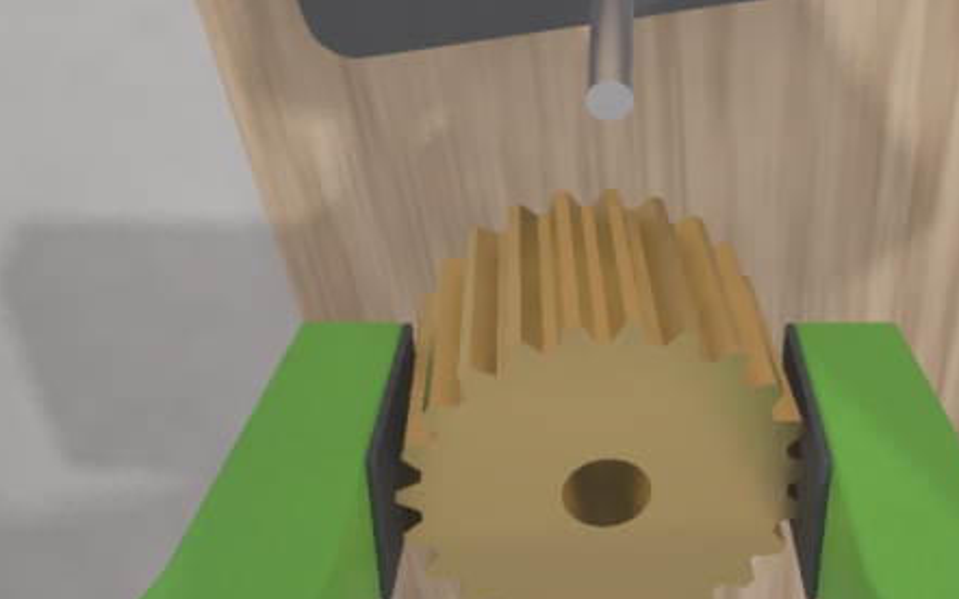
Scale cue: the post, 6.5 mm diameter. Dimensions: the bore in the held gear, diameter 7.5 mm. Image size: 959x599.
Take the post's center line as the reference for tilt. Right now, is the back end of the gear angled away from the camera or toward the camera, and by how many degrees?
Toward the camera, 10 degrees

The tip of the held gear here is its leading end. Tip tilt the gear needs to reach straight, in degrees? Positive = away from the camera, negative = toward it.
-10°

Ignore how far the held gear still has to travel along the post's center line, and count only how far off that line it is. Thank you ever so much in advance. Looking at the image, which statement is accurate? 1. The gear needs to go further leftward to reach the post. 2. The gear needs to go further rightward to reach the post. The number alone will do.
2

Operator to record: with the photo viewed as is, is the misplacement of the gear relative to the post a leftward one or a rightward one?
Leftward

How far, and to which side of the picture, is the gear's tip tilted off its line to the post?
6° to the left

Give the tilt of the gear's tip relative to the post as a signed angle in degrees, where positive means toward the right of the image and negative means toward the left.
-6°

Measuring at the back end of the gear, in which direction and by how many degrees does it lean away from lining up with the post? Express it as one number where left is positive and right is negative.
-6°
